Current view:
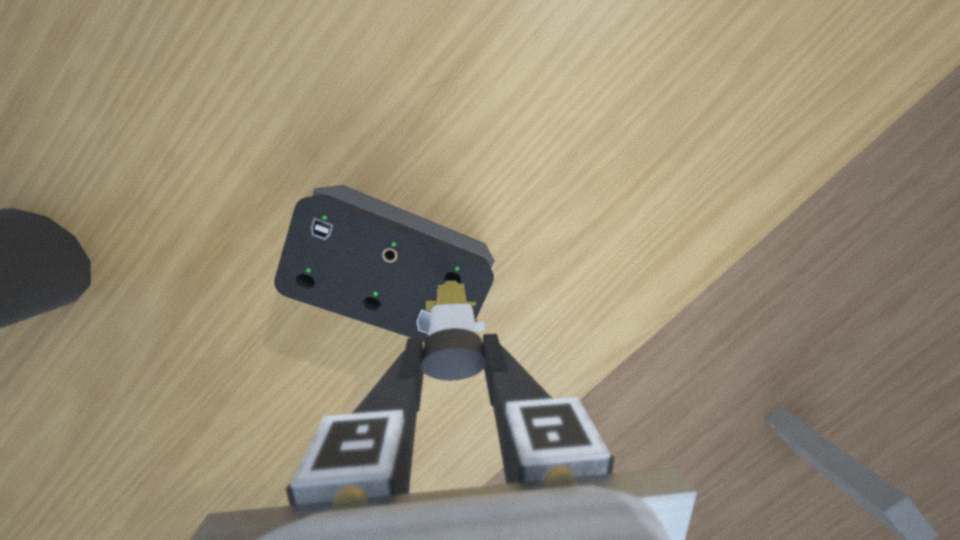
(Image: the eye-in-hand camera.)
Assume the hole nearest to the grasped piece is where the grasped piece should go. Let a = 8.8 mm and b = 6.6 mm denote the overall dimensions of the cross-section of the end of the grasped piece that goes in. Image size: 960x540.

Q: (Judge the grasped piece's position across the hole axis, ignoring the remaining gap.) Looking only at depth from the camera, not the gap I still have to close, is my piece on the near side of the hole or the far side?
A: It's on the far side.
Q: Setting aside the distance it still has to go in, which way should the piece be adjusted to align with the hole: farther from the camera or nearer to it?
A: Nearer
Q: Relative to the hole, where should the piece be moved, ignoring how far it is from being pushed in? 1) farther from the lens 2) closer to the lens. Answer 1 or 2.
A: 2
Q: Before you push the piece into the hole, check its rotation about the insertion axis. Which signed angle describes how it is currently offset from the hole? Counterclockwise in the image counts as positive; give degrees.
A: +24°
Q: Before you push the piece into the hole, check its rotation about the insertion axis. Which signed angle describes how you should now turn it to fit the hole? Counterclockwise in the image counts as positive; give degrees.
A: -24°
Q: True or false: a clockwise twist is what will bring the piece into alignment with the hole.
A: True
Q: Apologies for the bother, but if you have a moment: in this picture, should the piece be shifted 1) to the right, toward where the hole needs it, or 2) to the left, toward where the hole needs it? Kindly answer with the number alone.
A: 1
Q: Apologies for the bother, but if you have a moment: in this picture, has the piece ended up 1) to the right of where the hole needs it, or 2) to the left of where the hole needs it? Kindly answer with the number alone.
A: 2
